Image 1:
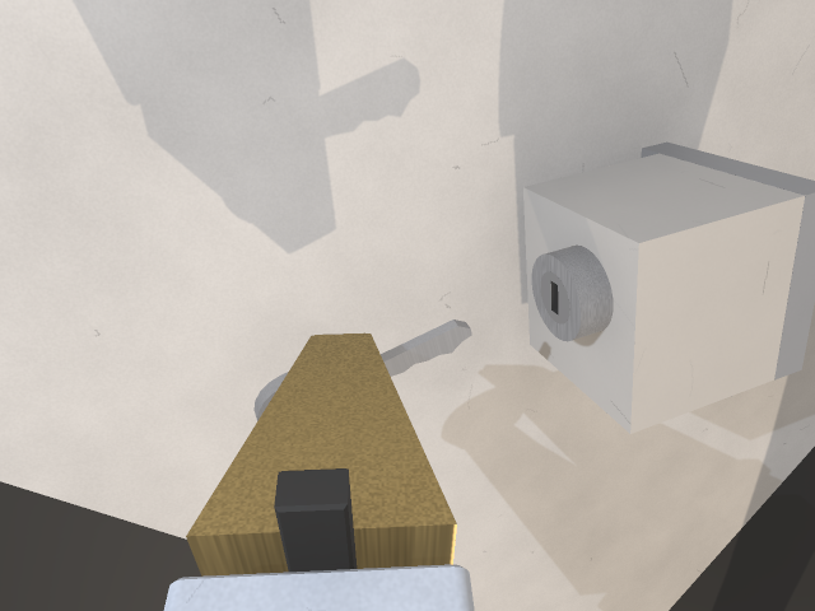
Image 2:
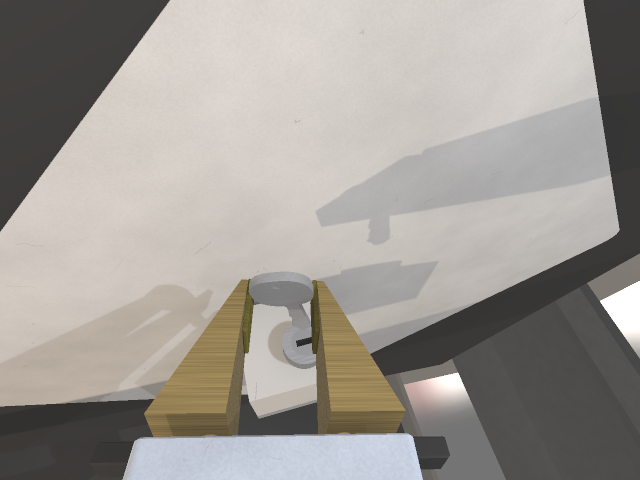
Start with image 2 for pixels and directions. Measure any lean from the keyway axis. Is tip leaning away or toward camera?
away
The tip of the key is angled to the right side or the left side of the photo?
It is angled to the right side.
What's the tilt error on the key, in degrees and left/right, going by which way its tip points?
11° right
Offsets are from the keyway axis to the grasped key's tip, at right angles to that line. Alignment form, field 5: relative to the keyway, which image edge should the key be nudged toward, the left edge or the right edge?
Right edge
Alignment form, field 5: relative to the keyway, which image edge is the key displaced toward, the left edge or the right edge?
Left edge
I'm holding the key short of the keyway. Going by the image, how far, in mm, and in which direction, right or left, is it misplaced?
1.0 mm, left
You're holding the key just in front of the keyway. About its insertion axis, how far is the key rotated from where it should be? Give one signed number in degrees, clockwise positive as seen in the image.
+14°
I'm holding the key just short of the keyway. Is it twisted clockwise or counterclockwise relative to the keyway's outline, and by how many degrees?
Clockwise, 14 degrees.
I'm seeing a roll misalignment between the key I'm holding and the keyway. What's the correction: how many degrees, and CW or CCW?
14° CCW
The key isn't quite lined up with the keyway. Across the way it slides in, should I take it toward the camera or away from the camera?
away
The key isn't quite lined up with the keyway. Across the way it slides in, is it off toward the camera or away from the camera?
toward
